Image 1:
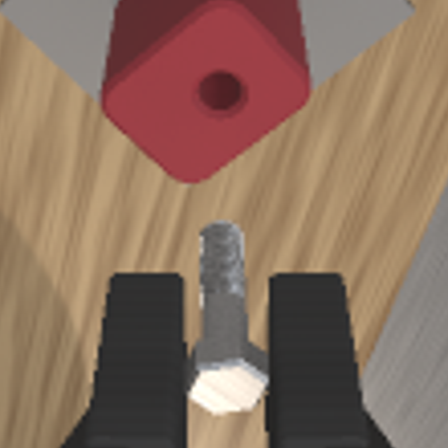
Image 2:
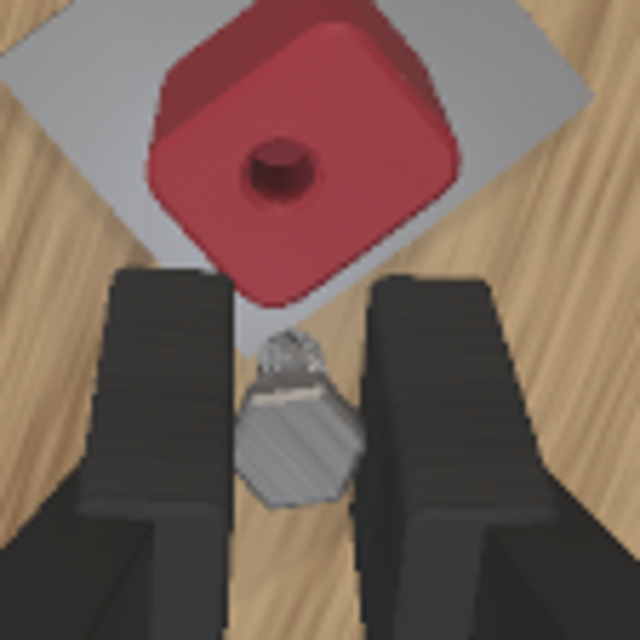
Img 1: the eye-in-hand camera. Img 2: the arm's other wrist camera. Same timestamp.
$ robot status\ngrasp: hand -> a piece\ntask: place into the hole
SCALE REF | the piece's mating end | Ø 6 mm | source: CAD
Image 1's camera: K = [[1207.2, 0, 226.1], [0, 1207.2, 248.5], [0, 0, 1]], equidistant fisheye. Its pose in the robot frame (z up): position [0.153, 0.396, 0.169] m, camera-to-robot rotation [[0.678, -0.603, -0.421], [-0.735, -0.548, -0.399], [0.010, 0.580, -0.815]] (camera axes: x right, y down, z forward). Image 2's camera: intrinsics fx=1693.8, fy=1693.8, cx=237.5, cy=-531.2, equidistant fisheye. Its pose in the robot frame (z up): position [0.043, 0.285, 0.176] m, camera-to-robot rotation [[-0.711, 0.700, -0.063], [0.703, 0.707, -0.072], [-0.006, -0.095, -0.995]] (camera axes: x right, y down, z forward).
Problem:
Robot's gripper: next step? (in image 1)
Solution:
Swing the piece's back end 9° toward the viewer, pivoting on its tip. Move the piece 0.0025 m away from the viewer. Then push it straight in.
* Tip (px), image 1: [221, 235]
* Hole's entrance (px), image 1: [220, 94]
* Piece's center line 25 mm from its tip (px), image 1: [226, 381]
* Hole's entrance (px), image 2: [281, 177]
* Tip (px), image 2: [291, 359]
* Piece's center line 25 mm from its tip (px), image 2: [296, 445]
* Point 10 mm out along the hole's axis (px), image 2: [283, 206]
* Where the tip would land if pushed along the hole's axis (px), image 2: [281, 198]
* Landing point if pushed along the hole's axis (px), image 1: [219, 80]
